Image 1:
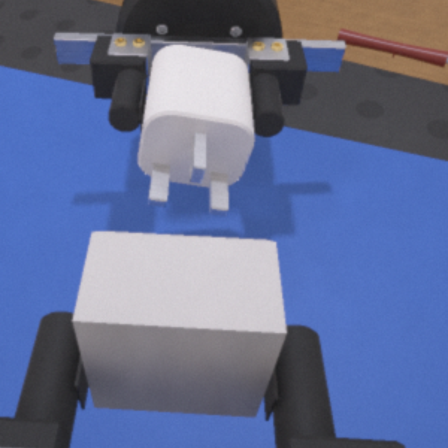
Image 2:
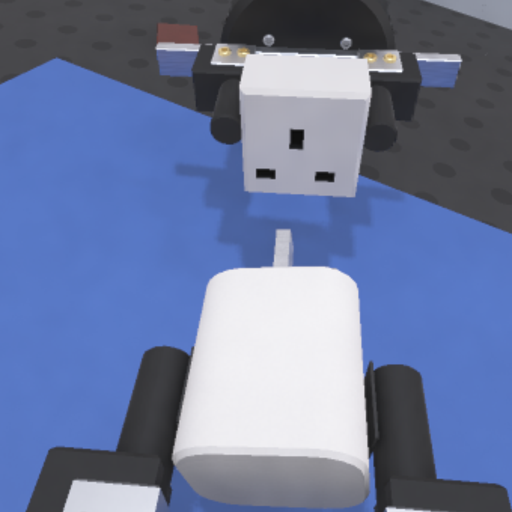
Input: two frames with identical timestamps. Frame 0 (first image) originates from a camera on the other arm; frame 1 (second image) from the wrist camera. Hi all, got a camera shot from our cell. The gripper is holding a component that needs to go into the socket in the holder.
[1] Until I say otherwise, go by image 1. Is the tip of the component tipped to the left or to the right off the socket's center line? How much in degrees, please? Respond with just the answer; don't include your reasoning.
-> 0°
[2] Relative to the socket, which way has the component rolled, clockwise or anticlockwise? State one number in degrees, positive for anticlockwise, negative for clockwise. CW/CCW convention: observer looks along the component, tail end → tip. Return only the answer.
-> 8
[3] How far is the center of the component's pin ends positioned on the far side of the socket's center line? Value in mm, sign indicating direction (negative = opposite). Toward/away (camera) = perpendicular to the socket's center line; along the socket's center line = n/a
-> 4.6
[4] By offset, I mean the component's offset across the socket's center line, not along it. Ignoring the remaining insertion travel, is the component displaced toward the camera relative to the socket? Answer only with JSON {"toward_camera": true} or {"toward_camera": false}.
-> {"toward_camera": false}
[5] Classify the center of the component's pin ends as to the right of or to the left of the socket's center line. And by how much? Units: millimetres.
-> 0.4 mm right
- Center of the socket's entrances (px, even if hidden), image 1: (188,291)
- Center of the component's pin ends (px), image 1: (193,190)
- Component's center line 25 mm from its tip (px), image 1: (195,140)
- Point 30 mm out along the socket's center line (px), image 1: (191,205)
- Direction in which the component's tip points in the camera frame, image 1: [-0.05, 0.67, -0.74]
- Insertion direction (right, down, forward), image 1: [-0.05, 0.67, -0.74]
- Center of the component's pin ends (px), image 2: (288,253)
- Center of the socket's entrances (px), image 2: (296,155)
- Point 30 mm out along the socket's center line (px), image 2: (292,217)
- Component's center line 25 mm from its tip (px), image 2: (283,327)
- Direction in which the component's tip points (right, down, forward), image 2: [0.07, -0.67, 0.74]
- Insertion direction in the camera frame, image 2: [0.07, -0.67, 0.74]
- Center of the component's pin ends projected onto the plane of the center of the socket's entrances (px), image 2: (294,165)
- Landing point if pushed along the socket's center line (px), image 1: (189,300)
